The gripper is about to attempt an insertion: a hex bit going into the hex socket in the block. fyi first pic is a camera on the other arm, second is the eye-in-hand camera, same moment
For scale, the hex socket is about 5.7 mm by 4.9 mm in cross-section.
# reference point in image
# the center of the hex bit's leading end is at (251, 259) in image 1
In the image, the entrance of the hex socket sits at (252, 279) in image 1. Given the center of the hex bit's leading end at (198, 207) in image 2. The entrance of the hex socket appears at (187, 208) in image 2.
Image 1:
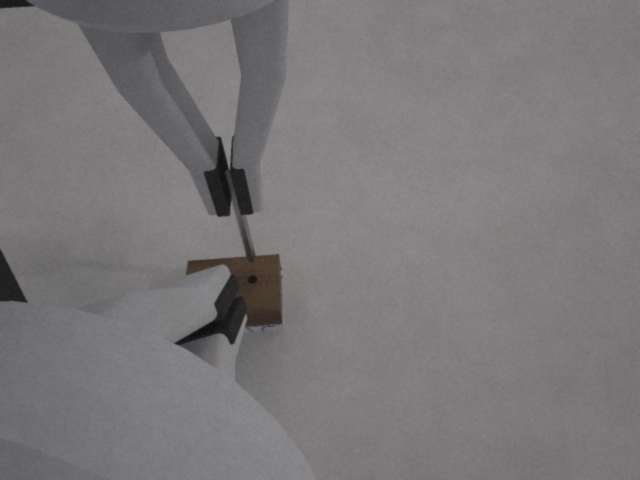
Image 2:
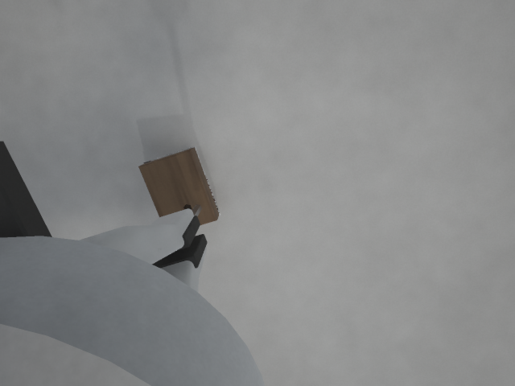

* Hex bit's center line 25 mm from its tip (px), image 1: (244, 230)
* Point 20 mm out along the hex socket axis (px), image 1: (246, 257)

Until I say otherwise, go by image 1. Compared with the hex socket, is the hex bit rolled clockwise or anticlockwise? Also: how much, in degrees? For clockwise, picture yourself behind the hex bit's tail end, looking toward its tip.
Can't tell exactly from this view: somewhere between 14° clockwise and 15° anticlockwise. A closer look or another angle would help.

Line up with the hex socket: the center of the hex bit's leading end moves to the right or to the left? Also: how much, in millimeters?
2.3 mm left
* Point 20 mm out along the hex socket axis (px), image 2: (180, 217)
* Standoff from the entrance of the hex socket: 6.2 mm
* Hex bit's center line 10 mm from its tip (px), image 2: (195, 212)
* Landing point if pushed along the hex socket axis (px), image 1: (253, 265)

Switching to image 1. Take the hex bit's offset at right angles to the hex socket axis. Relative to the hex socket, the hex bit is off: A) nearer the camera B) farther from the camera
B

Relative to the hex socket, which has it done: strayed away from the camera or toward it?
away
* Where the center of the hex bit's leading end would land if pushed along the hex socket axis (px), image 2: (199, 204)
